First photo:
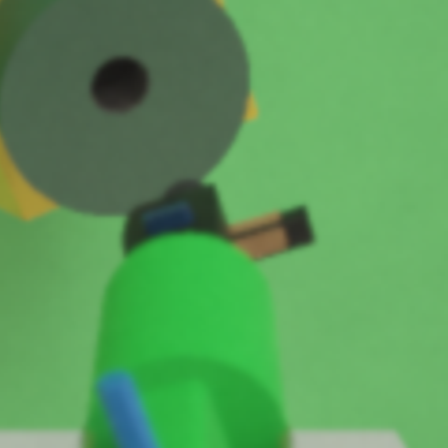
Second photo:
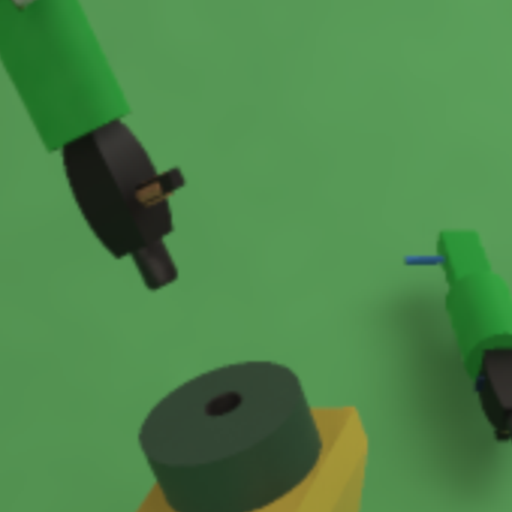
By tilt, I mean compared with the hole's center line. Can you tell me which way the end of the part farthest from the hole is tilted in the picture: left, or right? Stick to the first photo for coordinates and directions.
Left

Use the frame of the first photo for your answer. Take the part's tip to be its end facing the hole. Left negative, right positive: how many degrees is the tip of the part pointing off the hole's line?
18°

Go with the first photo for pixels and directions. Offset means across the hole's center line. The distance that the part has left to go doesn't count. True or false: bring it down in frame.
False

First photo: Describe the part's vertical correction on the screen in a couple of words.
Move it up

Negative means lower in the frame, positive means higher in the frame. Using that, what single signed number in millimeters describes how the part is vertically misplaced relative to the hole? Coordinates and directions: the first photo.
-1.3 mm

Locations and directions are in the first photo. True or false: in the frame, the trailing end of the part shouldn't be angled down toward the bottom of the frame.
False
